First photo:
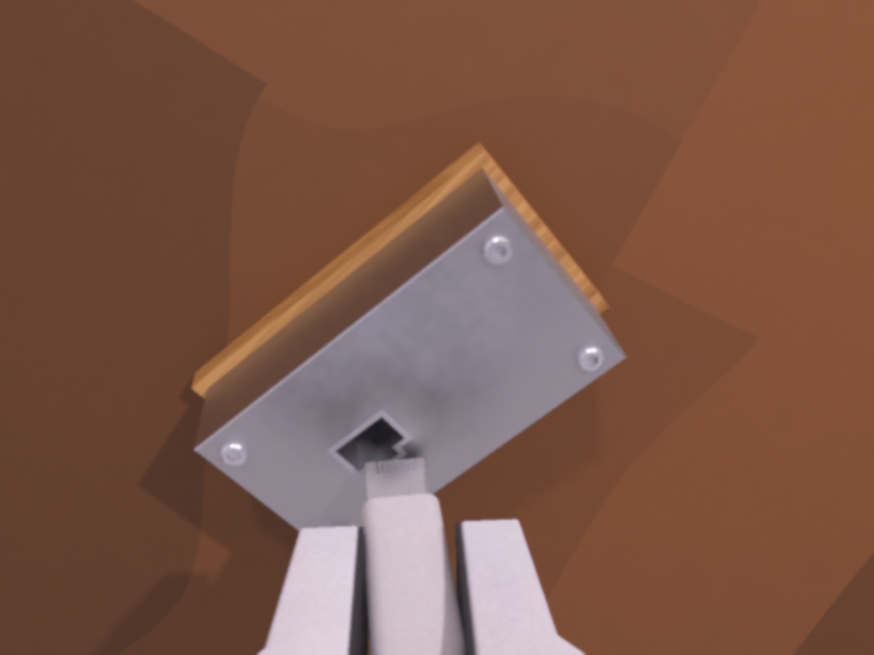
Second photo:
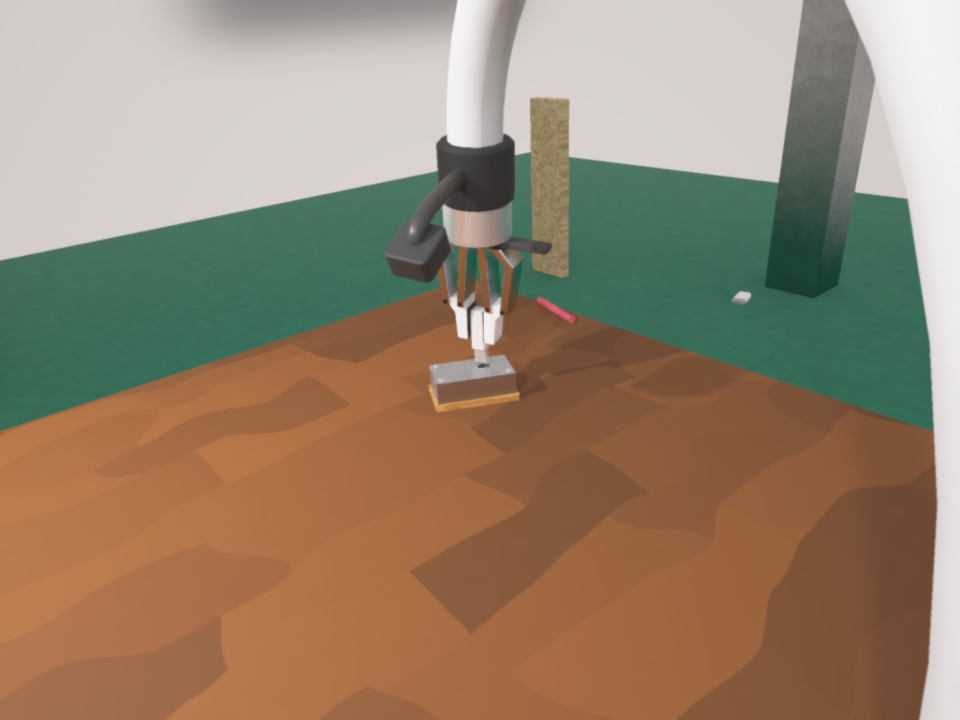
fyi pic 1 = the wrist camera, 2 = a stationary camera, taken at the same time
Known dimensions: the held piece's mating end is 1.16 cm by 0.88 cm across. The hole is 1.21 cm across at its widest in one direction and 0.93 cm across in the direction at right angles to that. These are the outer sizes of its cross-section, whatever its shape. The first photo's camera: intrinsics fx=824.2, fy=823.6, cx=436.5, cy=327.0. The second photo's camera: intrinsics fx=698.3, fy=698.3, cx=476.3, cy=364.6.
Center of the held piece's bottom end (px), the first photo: (395, 472)
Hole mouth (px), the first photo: (370, 444)
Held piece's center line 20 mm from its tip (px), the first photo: (403, 542)
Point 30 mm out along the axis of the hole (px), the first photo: (379, 552)
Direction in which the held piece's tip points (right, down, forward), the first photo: [-0.12, -0.48, 0.87]
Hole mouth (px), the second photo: (483, 366)
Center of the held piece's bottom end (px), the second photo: (481, 361)
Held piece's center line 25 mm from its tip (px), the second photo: (480, 337)
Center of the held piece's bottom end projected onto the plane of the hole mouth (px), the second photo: (482, 363)
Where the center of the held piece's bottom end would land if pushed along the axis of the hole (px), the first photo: (394, 465)

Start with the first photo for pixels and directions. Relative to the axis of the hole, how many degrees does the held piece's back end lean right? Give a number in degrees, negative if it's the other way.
0.0

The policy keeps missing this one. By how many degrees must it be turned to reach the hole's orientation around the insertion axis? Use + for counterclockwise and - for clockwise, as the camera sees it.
37.8°

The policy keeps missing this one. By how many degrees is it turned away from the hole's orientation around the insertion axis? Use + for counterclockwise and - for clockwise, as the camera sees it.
-37.8°

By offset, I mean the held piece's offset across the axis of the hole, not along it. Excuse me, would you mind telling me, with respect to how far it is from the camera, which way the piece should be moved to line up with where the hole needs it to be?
Nearer the camera

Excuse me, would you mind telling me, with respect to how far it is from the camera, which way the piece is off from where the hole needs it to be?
Too far from the camera
